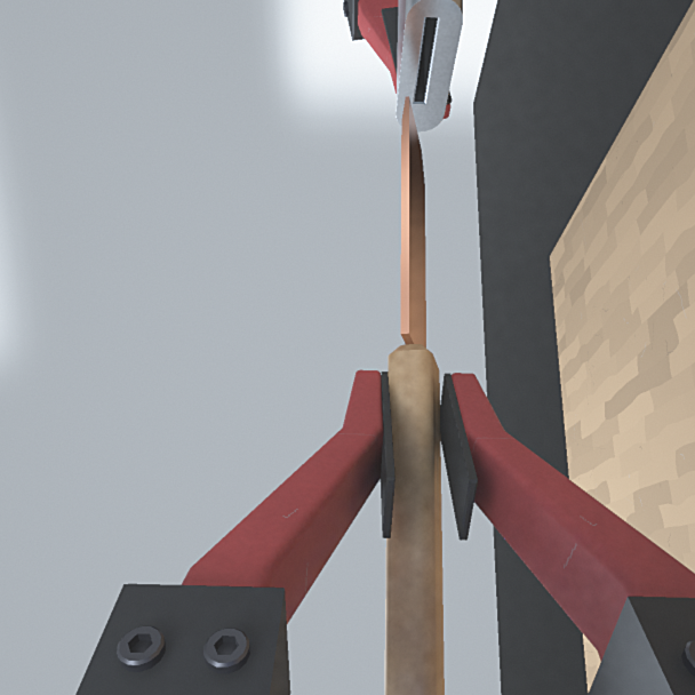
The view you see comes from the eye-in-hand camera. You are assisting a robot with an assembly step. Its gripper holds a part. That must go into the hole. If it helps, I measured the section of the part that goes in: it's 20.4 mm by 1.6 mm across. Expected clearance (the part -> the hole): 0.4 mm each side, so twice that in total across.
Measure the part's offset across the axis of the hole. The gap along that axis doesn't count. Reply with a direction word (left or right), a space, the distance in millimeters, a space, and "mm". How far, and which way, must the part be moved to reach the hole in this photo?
right 2.3 mm
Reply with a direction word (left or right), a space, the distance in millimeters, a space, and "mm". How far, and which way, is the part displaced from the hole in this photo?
left 2.3 mm
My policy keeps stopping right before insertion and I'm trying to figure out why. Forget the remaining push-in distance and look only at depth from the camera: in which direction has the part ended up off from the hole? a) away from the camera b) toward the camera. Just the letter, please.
a
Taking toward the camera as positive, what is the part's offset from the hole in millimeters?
-7.7 mm
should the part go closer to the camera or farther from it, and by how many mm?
closer to the camera, 7.7 mm
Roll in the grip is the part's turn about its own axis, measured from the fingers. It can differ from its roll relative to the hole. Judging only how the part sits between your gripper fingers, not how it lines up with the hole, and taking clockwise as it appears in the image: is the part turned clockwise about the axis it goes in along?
No
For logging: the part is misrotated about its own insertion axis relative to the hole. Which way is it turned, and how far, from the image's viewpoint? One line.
counterclockwise 16 degrees
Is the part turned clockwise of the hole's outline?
No.
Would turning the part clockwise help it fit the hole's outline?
Yes.
